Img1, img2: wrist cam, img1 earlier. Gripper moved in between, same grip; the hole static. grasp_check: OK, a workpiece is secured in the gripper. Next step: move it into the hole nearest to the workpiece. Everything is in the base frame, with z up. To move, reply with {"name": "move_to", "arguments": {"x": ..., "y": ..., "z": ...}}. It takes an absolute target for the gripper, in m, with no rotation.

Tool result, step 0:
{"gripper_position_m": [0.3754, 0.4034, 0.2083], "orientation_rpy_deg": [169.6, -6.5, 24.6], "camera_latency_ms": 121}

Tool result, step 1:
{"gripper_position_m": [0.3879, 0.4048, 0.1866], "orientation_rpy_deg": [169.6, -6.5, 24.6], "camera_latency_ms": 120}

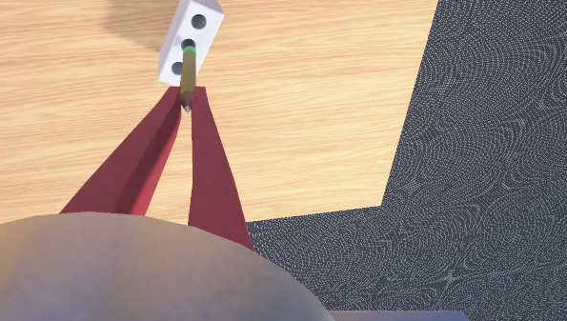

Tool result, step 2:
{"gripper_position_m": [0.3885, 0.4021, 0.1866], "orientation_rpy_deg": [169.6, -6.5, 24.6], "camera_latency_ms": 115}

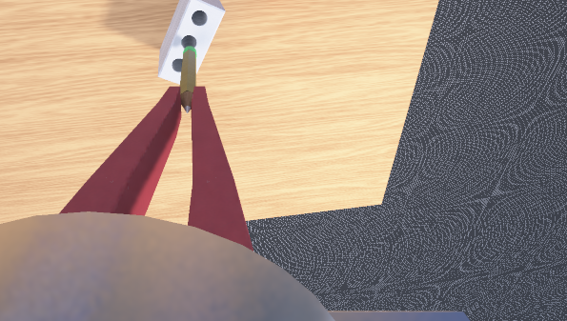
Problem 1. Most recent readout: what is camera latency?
115 ms
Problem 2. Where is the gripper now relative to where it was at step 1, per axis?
[0.0006, -0.0027, 0.0000]
